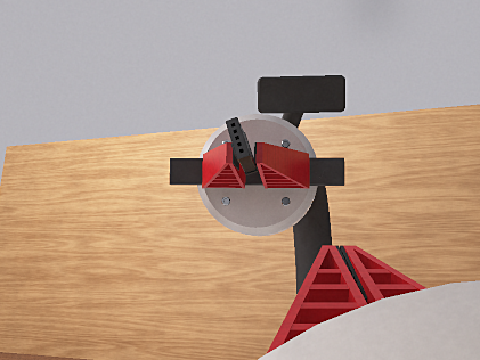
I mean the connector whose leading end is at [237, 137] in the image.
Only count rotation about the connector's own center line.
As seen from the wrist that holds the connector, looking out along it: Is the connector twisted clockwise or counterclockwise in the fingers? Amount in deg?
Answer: clockwise, 19°
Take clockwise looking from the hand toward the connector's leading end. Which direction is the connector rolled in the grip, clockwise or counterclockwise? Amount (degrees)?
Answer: clockwise, 19°
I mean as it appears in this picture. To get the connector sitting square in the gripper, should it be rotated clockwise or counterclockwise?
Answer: clockwise
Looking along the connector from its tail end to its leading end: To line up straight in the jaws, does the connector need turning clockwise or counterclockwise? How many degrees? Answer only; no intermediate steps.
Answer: counterclockwise, 19°
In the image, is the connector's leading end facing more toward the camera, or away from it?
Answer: toward
